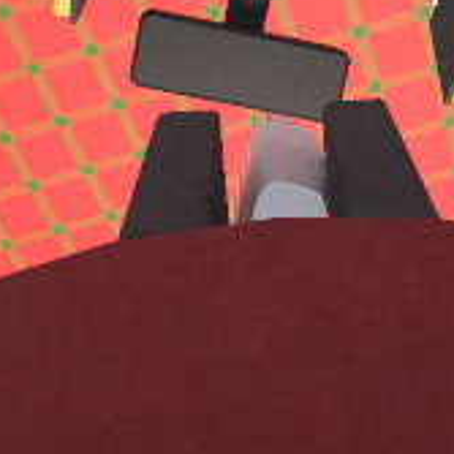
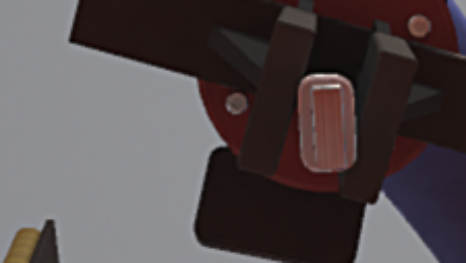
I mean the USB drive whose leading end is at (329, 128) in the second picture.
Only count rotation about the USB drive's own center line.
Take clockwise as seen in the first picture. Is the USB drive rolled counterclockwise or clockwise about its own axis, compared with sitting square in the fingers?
clockwise
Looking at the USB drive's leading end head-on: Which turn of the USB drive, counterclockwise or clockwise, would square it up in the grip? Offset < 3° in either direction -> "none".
clockwise
